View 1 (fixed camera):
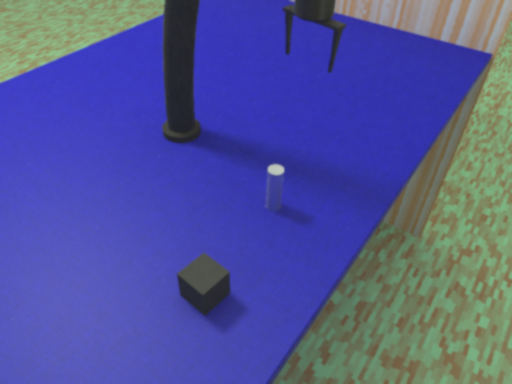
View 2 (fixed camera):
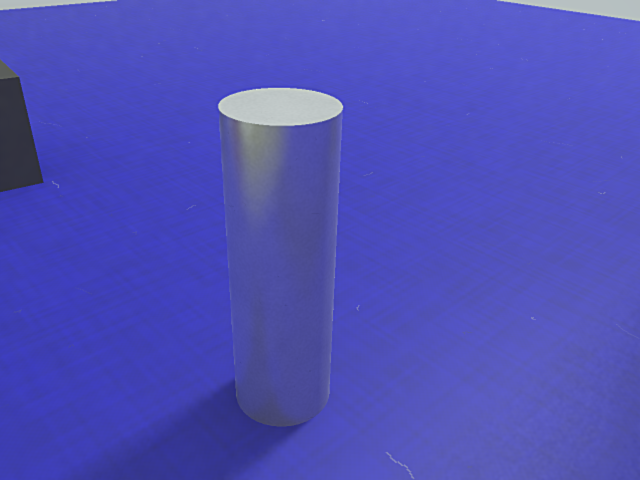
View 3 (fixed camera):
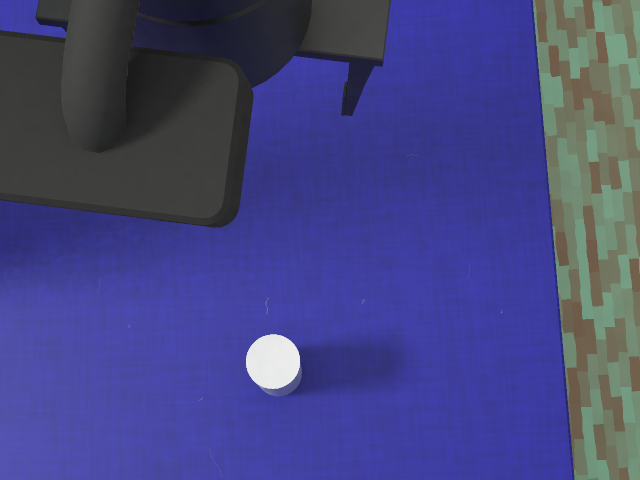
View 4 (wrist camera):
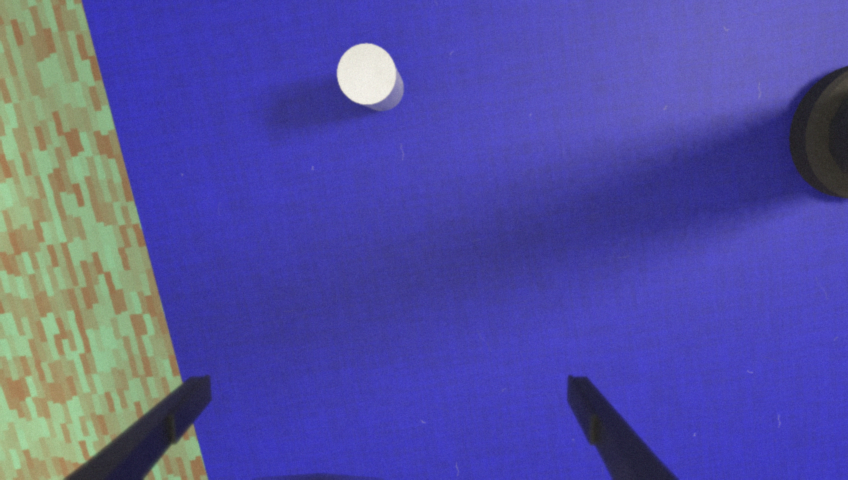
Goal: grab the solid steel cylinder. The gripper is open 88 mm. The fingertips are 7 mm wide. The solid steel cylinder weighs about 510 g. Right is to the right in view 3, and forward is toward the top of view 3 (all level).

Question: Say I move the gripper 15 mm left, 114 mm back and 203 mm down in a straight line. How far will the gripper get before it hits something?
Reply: All the way
